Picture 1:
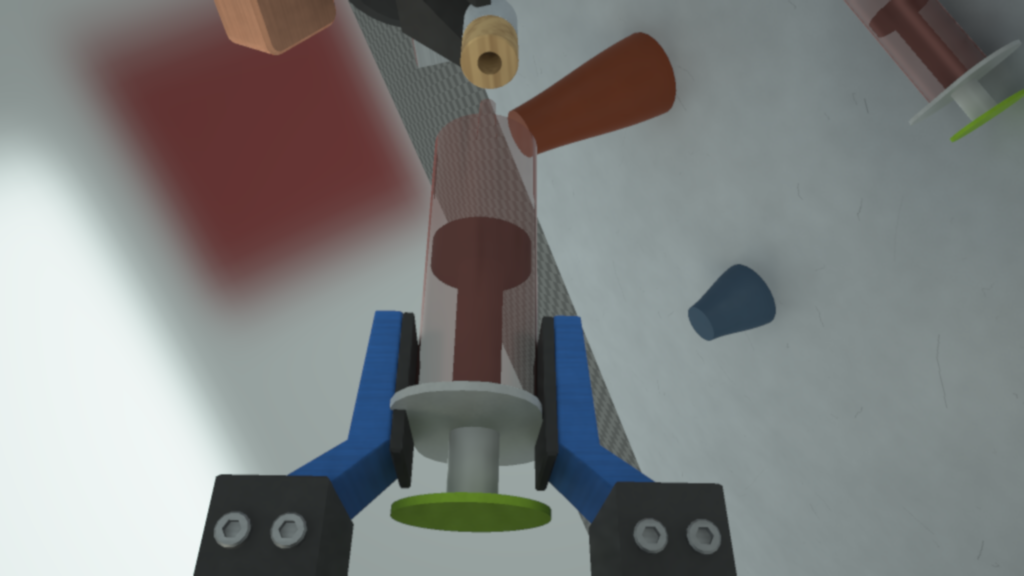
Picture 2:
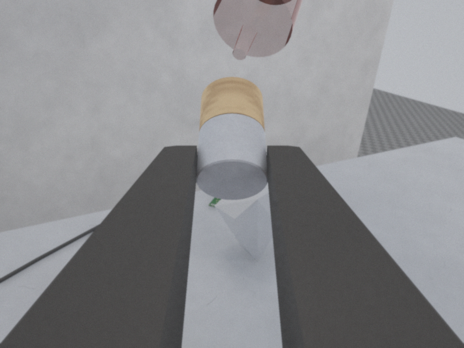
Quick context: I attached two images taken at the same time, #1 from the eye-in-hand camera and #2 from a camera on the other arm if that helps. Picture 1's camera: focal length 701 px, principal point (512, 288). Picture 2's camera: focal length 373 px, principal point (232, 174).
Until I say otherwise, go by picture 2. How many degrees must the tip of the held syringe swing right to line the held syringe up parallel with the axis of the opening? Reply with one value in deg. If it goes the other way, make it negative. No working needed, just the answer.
16

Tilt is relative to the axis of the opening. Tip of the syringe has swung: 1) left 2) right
1

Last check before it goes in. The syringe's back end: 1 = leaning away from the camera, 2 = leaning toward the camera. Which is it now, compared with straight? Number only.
2
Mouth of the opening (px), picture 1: (489, 63)
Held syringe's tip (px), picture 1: (487, 104)
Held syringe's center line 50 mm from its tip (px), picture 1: (480, 287)
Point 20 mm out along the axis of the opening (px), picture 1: (488, 104)
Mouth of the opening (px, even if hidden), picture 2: (232, 99)
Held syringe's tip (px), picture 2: (239, 54)
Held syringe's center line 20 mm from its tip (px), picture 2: (257, 10)
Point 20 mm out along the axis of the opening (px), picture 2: (232, 48)
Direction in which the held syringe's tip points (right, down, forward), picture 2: [-0.28, 0.81, -0.51]
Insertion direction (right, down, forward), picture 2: [0.00, 0.82, -0.57]
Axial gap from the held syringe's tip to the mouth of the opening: 17 mm
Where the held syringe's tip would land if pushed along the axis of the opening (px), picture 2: (239, 98)
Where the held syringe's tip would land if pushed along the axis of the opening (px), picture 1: (488, 70)
